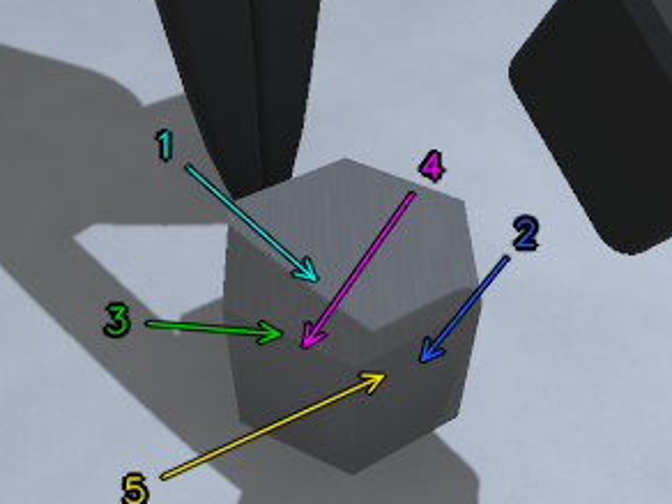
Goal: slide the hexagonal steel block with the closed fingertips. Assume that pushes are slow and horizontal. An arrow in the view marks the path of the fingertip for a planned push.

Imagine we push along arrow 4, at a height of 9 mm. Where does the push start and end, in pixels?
From [411, 194] to [305, 344]

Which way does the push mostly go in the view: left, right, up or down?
down

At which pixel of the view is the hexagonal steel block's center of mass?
[349, 315]

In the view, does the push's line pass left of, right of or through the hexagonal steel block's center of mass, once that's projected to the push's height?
Left of it

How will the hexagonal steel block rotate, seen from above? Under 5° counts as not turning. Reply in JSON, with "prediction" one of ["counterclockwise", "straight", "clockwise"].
{"prediction": "counterclockwise"}
